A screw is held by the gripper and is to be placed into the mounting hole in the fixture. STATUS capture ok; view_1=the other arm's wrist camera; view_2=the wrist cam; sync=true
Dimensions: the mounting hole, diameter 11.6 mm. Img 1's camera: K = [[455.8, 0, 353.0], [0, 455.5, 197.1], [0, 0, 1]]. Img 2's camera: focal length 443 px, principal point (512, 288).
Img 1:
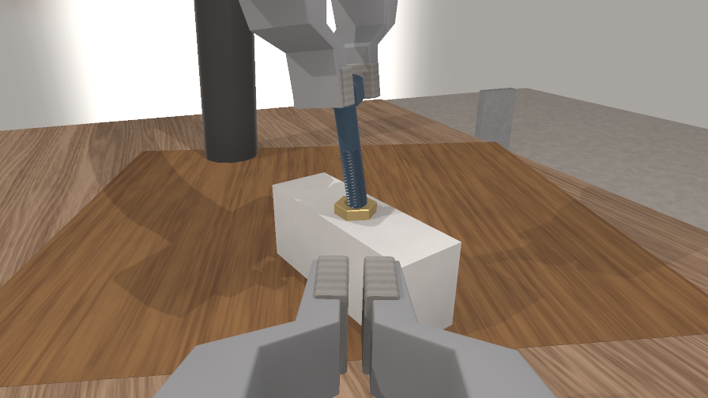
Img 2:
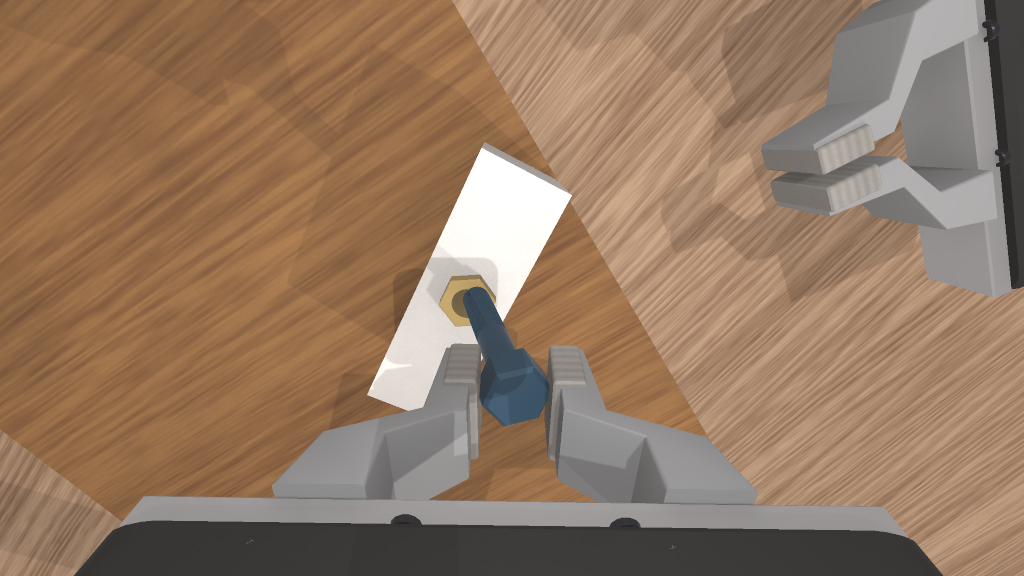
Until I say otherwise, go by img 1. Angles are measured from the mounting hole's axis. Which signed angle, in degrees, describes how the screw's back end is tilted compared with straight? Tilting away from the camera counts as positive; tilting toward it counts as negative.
-10°
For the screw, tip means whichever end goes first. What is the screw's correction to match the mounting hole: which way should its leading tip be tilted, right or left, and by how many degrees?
Left, 7 degrees
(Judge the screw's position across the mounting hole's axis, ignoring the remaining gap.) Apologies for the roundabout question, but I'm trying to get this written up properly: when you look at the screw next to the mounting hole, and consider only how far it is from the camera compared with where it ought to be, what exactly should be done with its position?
Move it farther from the camera
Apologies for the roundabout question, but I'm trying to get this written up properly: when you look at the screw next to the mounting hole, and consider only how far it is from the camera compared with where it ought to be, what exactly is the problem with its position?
It's too close to the camera
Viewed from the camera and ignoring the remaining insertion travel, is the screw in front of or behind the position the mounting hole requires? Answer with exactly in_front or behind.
in_front
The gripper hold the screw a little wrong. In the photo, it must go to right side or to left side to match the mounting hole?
Left side
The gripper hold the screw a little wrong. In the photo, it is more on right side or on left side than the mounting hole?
Right side
